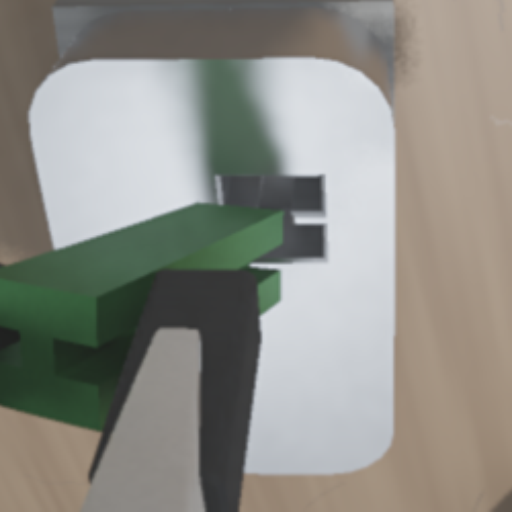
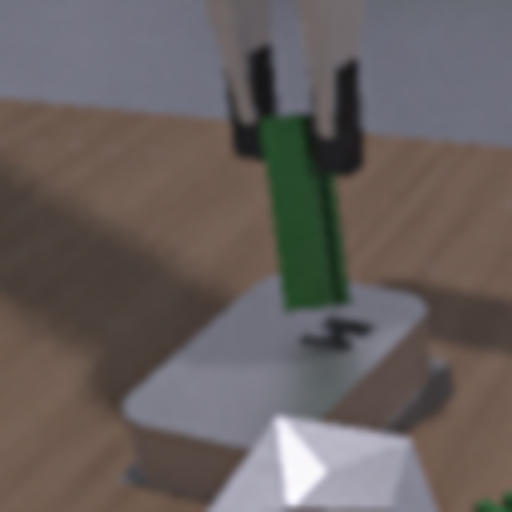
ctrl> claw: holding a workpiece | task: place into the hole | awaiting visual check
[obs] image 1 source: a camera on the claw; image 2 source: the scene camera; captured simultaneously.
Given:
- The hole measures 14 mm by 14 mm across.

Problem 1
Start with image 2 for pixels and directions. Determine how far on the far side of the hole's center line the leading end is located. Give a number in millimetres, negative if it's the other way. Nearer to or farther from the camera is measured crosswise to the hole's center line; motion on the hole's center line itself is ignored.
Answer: 1.9

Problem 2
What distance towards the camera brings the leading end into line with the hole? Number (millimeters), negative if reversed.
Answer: 1.9

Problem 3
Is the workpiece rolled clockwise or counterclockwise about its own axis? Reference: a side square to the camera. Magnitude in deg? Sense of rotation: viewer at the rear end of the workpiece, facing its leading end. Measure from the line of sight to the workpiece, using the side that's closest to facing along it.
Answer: Hard to tell from this view: somewhere between 39° clockwise and 8° counterclockwise. I'd look again from closer, or from another side.

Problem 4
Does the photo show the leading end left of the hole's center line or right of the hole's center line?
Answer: left

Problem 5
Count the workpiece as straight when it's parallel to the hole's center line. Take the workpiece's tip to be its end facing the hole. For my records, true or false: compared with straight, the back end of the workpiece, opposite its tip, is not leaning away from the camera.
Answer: False

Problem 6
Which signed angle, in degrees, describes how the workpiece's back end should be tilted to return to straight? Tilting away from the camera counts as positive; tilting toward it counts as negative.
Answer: -28°

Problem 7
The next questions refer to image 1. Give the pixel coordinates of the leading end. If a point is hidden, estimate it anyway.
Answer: [238, 251]

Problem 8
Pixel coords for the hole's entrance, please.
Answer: [273, 220]

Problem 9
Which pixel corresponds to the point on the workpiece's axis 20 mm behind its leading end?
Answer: [173, 284]

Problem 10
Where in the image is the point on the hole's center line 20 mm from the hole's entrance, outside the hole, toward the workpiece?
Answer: [262, 311]

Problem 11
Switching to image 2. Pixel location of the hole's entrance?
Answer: [336, 333]

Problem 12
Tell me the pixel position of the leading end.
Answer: [318, 308]

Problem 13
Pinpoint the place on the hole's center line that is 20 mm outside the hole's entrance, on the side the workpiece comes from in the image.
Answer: [327, 263]

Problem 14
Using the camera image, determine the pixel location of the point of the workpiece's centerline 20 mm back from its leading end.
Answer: [308, 229]

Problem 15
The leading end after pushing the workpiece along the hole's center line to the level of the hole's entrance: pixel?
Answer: [321, 331]

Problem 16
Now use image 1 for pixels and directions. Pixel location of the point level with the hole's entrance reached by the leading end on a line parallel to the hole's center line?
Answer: [243, 224]
